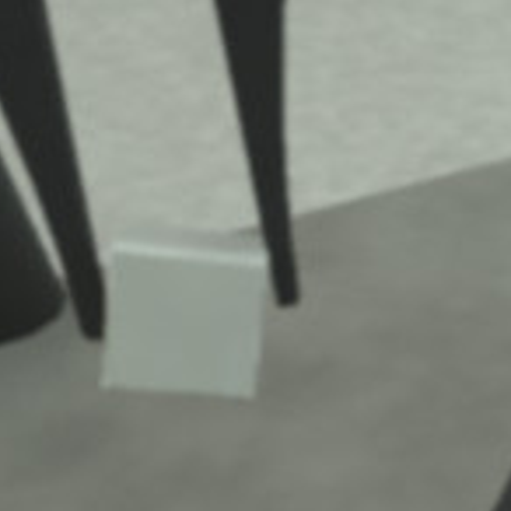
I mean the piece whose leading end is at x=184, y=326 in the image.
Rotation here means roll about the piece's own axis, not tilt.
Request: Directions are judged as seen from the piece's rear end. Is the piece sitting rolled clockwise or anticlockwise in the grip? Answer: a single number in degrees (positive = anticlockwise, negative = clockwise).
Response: +17
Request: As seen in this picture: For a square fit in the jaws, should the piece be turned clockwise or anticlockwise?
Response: anticlockwise
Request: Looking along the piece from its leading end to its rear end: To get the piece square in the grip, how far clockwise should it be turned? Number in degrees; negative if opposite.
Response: -17
